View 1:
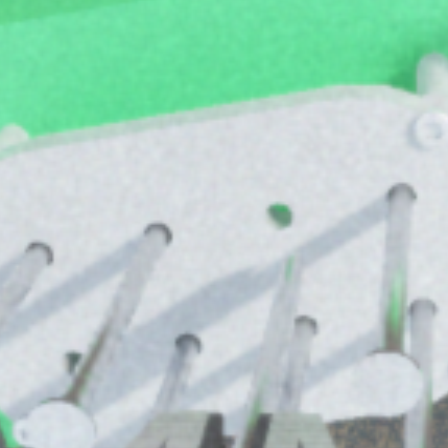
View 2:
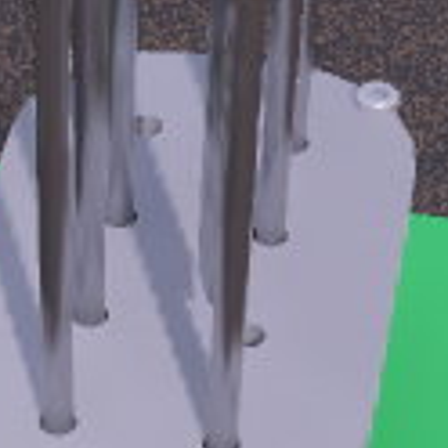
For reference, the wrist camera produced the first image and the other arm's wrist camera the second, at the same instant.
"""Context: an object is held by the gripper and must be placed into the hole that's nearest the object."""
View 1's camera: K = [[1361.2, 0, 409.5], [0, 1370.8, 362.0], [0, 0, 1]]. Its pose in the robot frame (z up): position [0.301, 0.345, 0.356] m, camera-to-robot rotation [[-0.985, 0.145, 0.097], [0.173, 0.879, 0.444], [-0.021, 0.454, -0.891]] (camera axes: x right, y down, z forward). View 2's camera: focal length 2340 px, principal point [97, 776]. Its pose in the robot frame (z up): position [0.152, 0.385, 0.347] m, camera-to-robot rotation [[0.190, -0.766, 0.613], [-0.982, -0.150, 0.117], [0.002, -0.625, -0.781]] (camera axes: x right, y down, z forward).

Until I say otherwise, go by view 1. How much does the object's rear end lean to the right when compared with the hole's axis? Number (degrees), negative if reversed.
0.0
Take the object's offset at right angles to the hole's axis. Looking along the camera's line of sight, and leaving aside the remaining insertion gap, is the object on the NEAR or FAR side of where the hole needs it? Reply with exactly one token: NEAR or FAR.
FAR
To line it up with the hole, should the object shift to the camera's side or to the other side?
the camera's side
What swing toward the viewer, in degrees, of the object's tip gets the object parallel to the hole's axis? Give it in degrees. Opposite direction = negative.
0.0
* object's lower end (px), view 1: [297, 254]
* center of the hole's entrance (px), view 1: [278, 216]
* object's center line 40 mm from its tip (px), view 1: [259, 408]
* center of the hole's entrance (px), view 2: [246, 335]
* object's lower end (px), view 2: [211, 304]
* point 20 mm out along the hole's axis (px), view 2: [258, 170]
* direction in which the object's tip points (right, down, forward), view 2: [0.00, 0.62, 0.78]
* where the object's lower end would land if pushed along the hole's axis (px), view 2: [209, 345]
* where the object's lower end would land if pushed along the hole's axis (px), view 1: [301, 238]
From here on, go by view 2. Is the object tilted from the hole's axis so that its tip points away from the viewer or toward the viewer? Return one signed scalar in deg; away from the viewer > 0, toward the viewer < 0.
0.0
